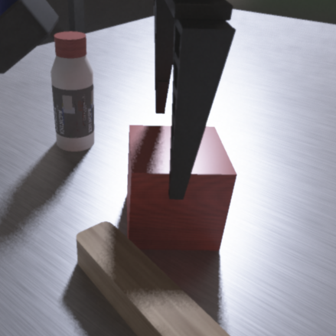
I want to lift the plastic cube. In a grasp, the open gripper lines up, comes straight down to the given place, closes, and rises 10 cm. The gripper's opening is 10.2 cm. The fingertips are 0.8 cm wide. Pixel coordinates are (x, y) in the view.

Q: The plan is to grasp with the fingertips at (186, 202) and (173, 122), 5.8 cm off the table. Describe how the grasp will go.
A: It's held firmly, and lifts cleanly.
